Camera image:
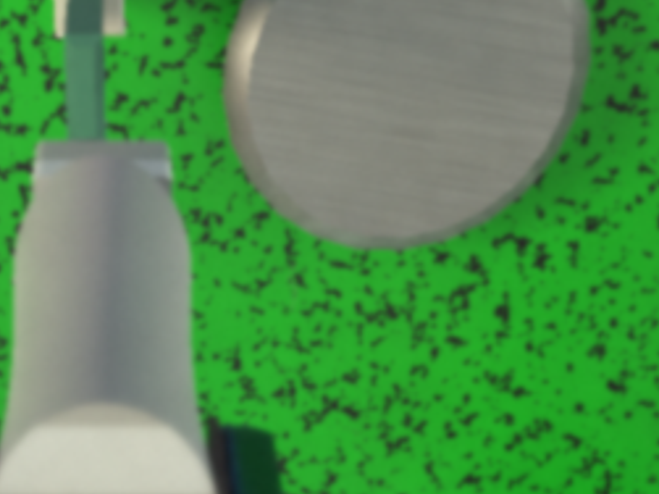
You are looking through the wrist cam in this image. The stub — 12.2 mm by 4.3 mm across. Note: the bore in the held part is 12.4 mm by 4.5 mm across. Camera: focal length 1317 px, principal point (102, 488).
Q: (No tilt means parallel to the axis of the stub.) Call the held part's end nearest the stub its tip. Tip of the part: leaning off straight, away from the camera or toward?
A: Toward
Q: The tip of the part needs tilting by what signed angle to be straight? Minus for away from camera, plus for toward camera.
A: -4°
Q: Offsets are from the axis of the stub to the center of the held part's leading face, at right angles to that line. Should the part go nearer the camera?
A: Yes
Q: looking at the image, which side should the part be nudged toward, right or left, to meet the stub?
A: left
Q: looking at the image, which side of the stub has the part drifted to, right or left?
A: right
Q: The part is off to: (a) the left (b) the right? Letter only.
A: b
